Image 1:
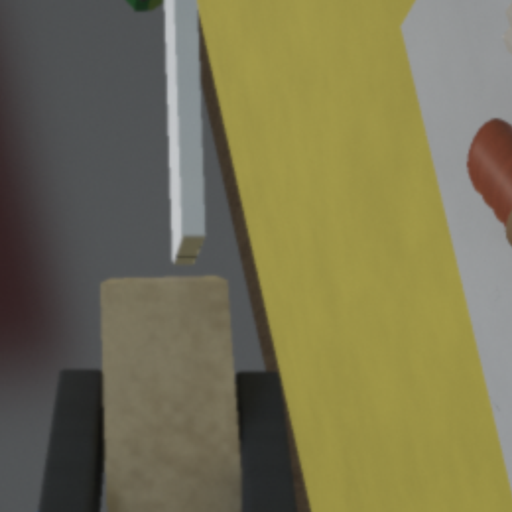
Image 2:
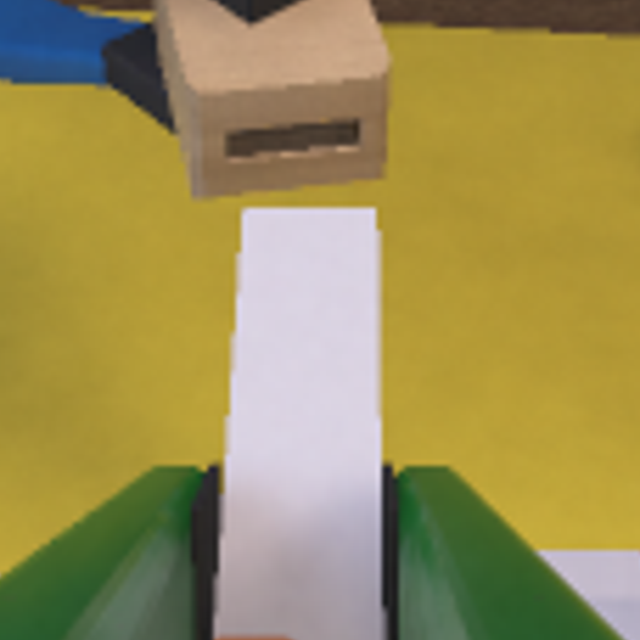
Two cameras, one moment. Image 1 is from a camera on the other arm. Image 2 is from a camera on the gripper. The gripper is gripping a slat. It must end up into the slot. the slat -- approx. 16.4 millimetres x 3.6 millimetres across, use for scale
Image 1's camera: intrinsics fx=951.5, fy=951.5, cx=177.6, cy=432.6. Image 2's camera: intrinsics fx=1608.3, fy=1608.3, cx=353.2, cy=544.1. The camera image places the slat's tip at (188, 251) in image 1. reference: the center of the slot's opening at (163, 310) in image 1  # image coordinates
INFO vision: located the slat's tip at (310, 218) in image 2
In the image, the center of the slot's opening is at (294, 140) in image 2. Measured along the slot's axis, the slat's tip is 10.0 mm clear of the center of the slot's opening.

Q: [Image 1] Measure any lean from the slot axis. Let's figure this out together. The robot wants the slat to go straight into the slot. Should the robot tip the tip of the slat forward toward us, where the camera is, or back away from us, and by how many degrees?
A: Forward toward us, 12 degrees.
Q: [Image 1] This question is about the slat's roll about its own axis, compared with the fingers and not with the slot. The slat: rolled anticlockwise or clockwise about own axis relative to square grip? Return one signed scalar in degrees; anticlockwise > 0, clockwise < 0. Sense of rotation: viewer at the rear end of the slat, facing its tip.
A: 0
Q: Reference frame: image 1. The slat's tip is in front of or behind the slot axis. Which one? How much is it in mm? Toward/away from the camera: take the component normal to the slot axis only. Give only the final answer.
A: behind, 0.5 mm
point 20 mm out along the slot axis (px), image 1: (157, 195)
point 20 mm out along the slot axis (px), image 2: (325, 241)
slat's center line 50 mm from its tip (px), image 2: (302, 525)
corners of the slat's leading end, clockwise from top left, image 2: (243, 206), (377, 206), (376, 229), (244, 229)
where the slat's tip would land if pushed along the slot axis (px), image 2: (295, 169)
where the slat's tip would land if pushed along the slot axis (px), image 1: (191, 309)
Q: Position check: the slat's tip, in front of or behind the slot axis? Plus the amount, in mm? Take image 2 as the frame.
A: behind, 4.3 mm
